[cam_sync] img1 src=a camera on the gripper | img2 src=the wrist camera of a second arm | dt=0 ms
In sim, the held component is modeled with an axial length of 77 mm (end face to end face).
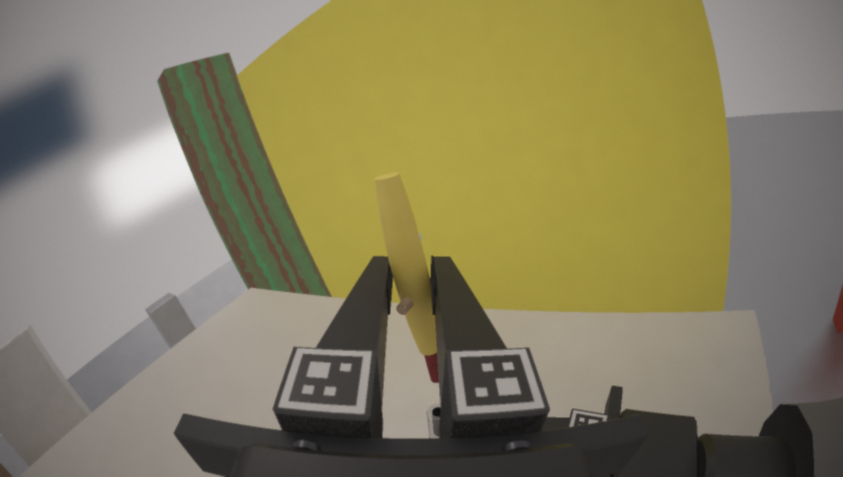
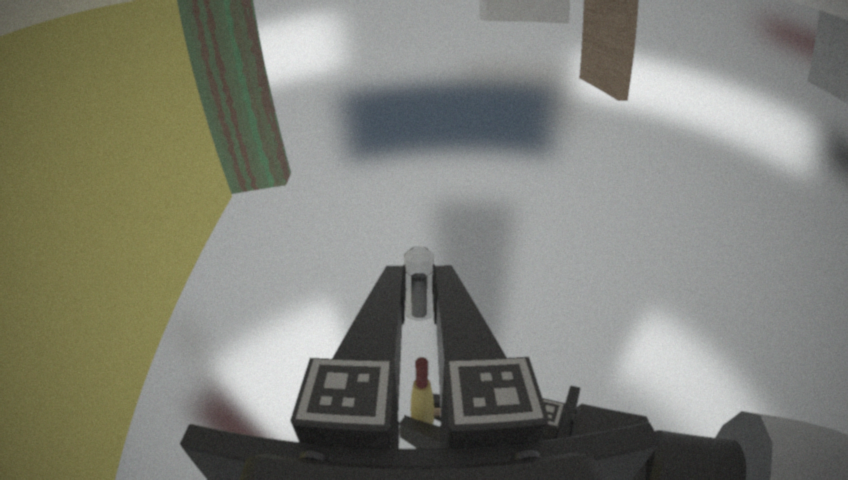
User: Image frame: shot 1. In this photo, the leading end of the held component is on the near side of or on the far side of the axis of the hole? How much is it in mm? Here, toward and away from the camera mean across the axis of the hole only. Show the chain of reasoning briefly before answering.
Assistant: Shot 1: tip at [437, 378], hole at [438, 411]
Shot 2: tip at [421, 361], hole at [419, 313]
Let g be the gap along the axis, d the offset away from shot 1's camera, and s the offset to the right in shot 1
s ≈ 0.5 mm
In shot 1 it looks 12.7 mm out along the axis: 0.62 g + 0.79 d = 12.7
In shot 2 it looks 18.8 mm out along the axis: 0.82 g - 0.27 d + 0.51 s = 18.8
Solving: g = 22.2 mm, d = -1.3 mm
Answer: Near side, 1.3 mm
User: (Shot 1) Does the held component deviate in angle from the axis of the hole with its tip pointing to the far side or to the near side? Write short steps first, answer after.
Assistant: Tip at [437, 378]
50 mm back along its center line: [407, 260]
If it were straight, that would be at [429, 262]
The difference has a component of 5.0 px to the far side
At about 1.57 px/mm, that's 5.0 / 1.57 = 3.2 mm
Its rear end leans asin(3.2 / 50) = 4° that way, so its tip points to the near side
Answer: Near side
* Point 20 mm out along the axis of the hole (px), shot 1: [436, 380]
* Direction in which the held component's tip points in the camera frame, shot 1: [0.21, 0.91, 0.35]
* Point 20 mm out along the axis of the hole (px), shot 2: [419, 355]
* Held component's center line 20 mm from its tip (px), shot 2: [421, 390]
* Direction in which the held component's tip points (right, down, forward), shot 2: [-0.01, -0.85, -0.53]
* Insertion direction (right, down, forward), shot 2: [0.00, -0.91, -0.40]
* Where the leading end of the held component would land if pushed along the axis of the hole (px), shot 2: [421, 315]
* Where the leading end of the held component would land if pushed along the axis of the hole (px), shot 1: [439, 414]
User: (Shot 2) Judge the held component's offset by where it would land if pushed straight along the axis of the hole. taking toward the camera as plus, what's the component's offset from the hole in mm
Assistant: +1.1 mm
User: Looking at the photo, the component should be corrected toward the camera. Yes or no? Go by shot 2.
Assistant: No
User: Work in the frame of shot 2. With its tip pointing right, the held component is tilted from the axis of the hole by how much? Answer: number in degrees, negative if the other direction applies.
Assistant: 0
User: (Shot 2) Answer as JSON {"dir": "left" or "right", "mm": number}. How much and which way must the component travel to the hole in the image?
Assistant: {"dir": "left", "mm": 1.0}
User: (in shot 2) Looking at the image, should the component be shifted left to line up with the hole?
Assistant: Yes
